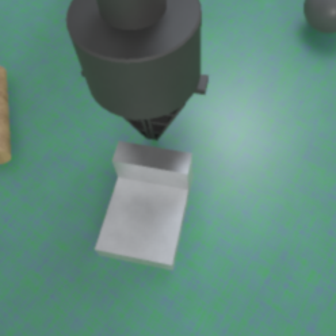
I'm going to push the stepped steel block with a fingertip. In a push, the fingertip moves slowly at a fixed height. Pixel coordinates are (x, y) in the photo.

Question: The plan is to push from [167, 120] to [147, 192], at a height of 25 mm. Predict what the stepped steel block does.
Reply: It slides along with almost no turn.
